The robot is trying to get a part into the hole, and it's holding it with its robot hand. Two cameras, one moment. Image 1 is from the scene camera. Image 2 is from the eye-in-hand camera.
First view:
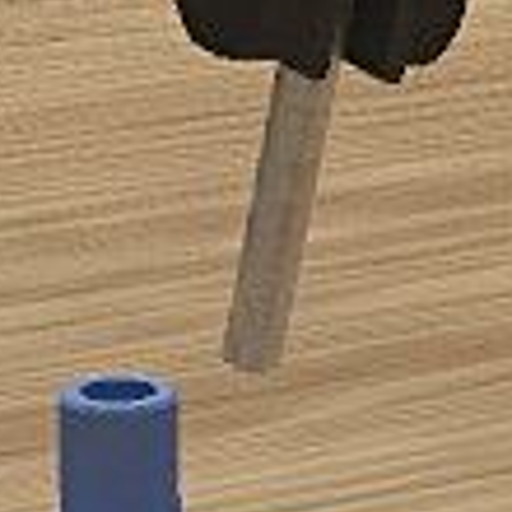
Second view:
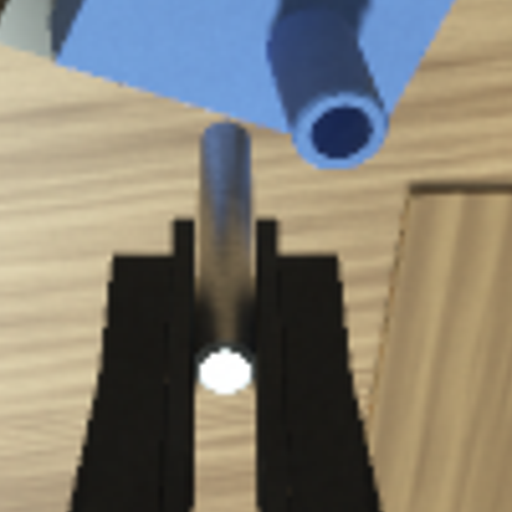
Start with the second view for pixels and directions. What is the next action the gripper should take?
Swing the part's rear end 6° to the right and 9° further from the camera, pivoting on its tip. Shift the part 9.5 mm to the right and 3.0 mm further from the camera. Then push it straight in.
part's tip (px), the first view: (249, 366)
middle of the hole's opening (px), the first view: (118, 390)
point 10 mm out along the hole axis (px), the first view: (116, 251)
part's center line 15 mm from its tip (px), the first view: (289, 166)
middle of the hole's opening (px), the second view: (341, 132)
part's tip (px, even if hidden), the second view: (225, 141)
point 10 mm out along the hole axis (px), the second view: (367, 202)
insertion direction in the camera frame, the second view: [-0.15, -0.50, 0.85]
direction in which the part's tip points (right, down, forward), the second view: [0.00, -0.40, 0.92]
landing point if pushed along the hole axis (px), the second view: (224, 138)
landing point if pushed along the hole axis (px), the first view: (249, 371)
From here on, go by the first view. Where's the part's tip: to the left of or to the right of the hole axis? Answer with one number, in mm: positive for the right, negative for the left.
+9.1
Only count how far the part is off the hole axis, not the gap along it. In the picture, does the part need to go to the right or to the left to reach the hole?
It needs to go to the left.
